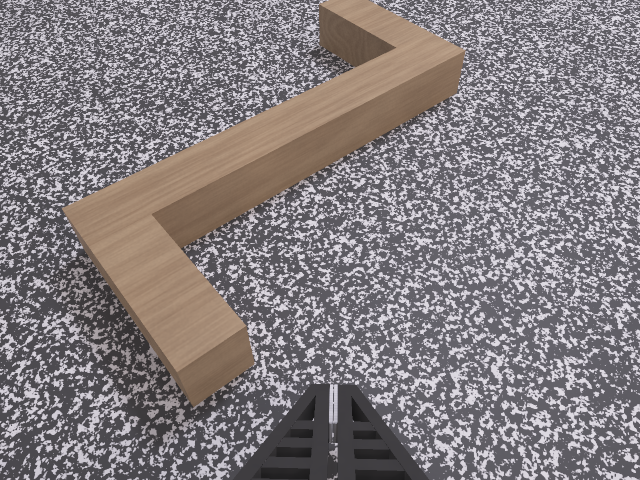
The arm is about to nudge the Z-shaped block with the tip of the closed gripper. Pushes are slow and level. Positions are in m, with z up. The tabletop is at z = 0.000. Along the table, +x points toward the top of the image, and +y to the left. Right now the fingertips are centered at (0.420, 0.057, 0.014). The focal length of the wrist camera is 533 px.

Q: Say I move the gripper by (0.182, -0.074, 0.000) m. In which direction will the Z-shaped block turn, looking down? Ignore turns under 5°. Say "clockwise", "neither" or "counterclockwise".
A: neither

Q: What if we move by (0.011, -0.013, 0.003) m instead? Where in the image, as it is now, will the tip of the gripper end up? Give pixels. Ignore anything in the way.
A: (382, 345)

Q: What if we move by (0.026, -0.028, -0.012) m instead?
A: (426, 326)

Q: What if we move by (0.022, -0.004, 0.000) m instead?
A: (346, 318)

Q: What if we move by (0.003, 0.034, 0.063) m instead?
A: (121, 204)
